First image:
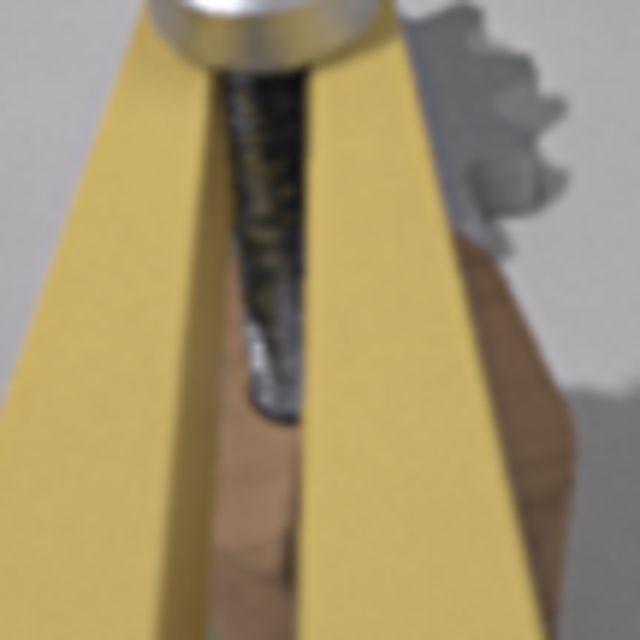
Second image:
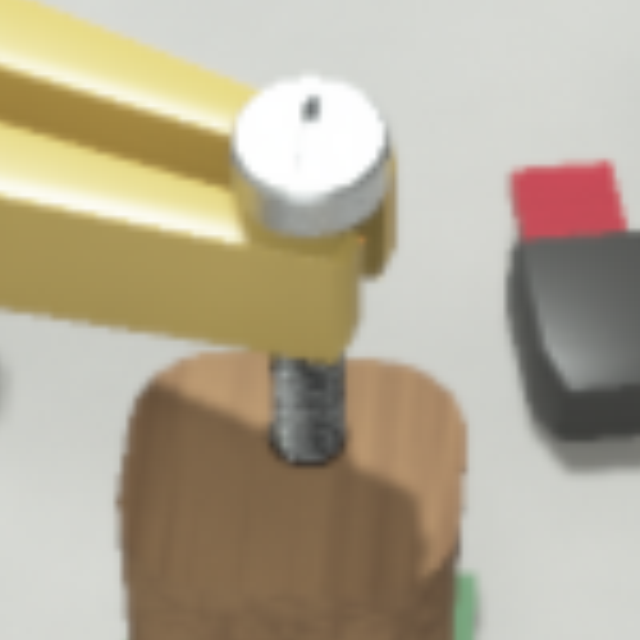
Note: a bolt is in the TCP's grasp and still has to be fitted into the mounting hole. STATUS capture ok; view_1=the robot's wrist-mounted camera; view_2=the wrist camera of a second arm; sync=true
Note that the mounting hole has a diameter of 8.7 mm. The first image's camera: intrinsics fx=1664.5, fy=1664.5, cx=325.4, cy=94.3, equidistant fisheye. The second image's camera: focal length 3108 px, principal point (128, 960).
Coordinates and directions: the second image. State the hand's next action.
It's lined up and straight, so push it straight in.
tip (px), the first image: (299, 385)
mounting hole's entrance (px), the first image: (300, 386)
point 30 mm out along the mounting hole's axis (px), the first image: (274, 113)
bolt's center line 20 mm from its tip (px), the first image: (282, 213)
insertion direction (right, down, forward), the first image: [0.05, 0.76, 0.65]
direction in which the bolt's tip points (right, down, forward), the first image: [0.05, 0.76, 0.65]
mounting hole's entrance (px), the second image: (307, 435)
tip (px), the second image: (307, 434)
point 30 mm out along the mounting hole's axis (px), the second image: (307, 247)
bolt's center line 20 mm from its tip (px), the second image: (308, 312)
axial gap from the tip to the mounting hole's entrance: 0 mm
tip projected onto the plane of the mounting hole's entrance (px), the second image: (307, 435)
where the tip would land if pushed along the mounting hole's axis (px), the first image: (299, 386)
